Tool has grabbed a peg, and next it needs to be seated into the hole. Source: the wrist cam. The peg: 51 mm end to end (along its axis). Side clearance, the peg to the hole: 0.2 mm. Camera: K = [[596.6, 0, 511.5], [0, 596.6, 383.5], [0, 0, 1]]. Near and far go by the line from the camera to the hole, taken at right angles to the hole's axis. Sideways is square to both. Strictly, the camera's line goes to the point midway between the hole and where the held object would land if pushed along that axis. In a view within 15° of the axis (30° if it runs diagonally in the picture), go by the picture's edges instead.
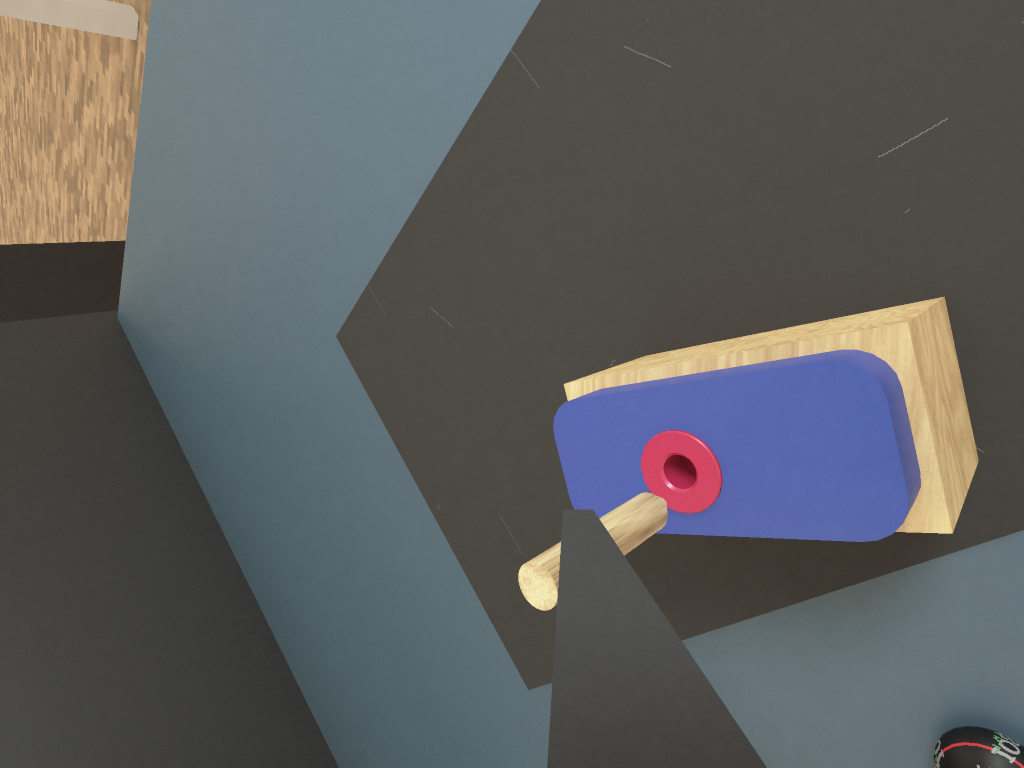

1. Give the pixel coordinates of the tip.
[660, 504]
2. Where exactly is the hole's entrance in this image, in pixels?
[678, 472]
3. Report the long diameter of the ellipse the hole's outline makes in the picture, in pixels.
37 px
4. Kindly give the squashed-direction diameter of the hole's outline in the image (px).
30 px
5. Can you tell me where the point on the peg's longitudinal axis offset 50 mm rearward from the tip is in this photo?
[540, 584]
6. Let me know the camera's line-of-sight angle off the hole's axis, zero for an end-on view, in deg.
34°
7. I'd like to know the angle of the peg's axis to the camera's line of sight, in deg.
35°
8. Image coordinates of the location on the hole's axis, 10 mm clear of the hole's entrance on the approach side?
[661, 484]
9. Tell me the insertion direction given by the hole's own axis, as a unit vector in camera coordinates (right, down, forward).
[0.67, -0.21, 0.72]
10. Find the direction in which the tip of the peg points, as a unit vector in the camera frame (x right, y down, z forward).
[0.66, -0.17, 0.73]
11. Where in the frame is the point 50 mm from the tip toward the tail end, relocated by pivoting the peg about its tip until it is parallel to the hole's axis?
[539, 591]
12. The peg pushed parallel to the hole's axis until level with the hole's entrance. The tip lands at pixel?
[697, 477]
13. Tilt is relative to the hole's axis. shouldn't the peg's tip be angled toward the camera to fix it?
yes
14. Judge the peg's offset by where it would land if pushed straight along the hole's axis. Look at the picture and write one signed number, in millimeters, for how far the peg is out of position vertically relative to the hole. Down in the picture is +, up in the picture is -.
+4 mm
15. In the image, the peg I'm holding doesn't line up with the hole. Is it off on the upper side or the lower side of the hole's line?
lower
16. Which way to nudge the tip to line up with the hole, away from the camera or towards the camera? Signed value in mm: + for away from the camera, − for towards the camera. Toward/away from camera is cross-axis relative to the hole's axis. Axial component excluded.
+4
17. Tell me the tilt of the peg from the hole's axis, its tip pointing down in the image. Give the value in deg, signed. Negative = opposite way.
+1
